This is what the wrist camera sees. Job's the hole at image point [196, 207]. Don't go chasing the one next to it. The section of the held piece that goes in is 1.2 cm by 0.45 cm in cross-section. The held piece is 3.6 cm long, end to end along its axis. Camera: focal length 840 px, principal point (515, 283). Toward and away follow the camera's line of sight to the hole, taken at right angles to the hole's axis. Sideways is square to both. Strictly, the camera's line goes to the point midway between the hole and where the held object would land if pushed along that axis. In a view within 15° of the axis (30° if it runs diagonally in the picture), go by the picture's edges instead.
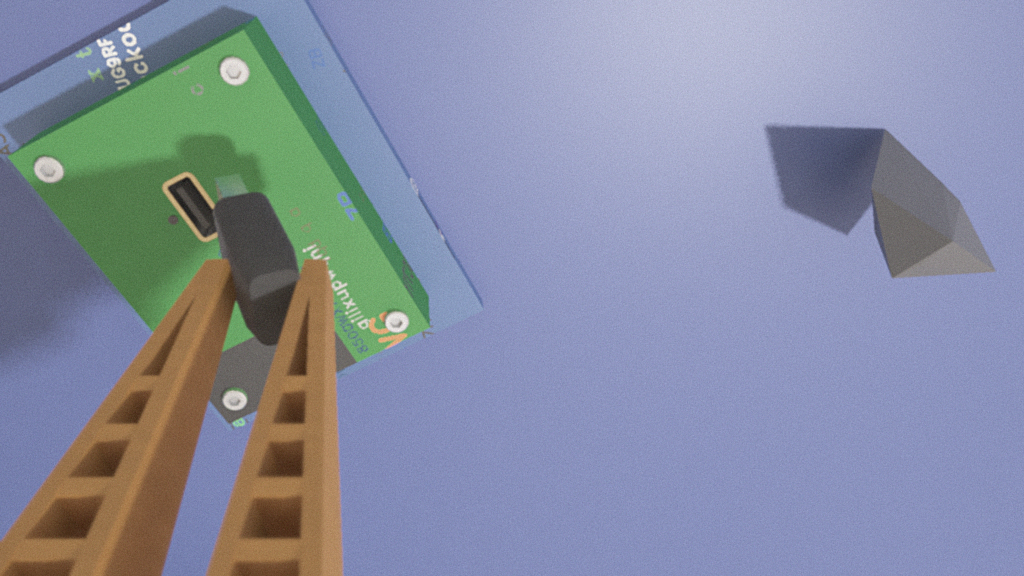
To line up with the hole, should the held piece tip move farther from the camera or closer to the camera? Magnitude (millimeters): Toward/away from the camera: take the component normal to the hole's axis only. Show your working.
Tip at (231, 203), hole at (196, 207)
Gap along the axis ≈ 12.8 mm
Pushed straight in, it lands at (243, 180)
Its miss has a component of 46.3 px closer to the camera
Scale that way ≈ 4.55 px/mm
Offset = 46.3 / 4.55 = 10.2 mm
Answer: farther, 10.2 mm

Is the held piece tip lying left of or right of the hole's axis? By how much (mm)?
right, 5.3 mm

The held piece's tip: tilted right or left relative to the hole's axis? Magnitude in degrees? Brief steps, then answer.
Tip at (231, 203)
30 mm back along its center line: (270, 288)
If it were straight, that would be at (196, 274)
The difference has a component of 72.2 px right
At about 6.58 px/mm, that's 72.2 / 6.58 = 11.0 mm
Its tail end leans asin(11.0 / 30) = 22° that way, so its tip points left
Answer: left, 22°

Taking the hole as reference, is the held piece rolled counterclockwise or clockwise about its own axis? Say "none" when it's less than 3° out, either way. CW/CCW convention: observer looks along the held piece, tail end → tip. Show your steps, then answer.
Across its tip, its midline runs from (219, 206) to (244, 201)
Matched to the hole, that would run from (221, 210) to (242, 197)
So it's rolled about 25° clockwise
Answer: clockwise

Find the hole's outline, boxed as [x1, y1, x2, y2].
[165, 175, 226, 238]

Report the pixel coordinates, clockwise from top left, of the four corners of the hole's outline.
(165, 187), (188, 175), (226, 227), (204, 238)
